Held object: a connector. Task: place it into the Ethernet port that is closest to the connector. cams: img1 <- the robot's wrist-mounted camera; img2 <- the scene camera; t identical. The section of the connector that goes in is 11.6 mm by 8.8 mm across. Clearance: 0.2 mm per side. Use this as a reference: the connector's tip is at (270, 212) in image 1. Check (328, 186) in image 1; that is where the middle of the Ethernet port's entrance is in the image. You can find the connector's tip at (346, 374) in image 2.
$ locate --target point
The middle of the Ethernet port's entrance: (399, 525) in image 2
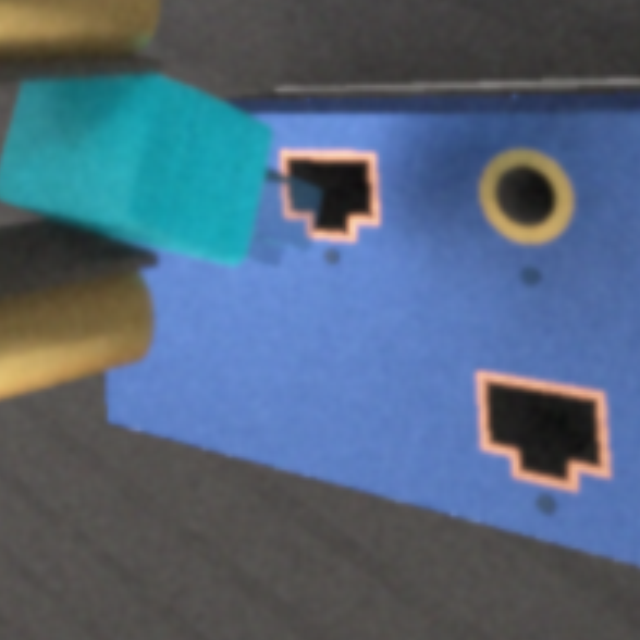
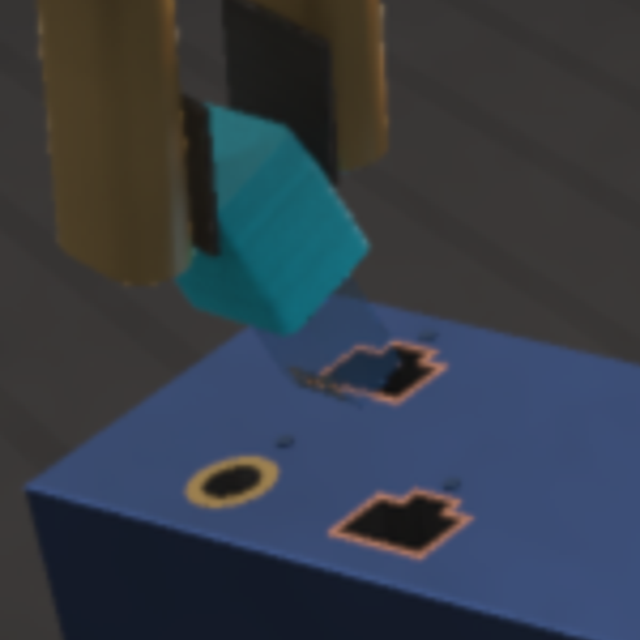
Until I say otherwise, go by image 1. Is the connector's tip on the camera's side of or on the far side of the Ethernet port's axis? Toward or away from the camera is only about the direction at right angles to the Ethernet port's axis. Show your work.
Image 1: leading end at (270, 212), Ethernet port at (328, 186)
Image 2: leading end at (346, 374), Ethernet port at (399, 525)
Let g be the gap along the axis, d the offset away from image 1's camera, and s the offset downward in image 1
s ≈ 1.4 mm
In image 1 it looks 6.7 mm out along the axis: 0.54 g + 0.84 d - 0.01 s = 6.7
In image 2 it looks 16.8 mm out along the axis: 0.87 g - 0.28 d + 0.41 s = 16.8
Solving: g = 17.6 mm, d = -3.3 mm
=> camera's side

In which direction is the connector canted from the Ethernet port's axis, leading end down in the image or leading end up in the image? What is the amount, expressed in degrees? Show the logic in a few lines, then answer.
Leading end at (270, 212)
30 mm back along its center line: (95, 146)
If it were straight, that would be at (73, 260)
The difference has a component of 105.7 px up in the image
At about 11.6 px/mm, that's 105.7 / 11.6 = 9.1 mm
Its back end leans asin(9.1 / 30) = 18° that way, so its leading end points down in the image
=> down, 18 degrees

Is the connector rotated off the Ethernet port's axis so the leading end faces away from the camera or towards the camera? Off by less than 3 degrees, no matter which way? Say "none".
away
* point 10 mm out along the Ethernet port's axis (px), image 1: (282, 196)
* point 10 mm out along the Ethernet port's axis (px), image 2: (381, 444)
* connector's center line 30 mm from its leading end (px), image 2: (217, 179)
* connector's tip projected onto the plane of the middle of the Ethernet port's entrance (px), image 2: (378, 516)
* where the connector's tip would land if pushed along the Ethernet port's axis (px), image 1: (353, 192)
